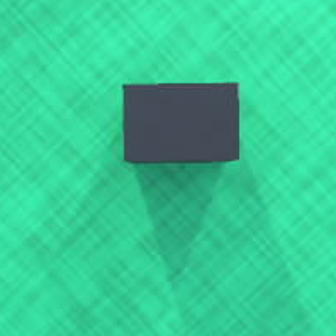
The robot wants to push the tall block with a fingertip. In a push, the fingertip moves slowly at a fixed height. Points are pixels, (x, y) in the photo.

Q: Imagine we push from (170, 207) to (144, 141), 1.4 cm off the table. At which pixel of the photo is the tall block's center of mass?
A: (179, 127)

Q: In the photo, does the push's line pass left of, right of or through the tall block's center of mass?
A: Left of it

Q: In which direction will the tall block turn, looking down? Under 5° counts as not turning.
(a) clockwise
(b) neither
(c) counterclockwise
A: a
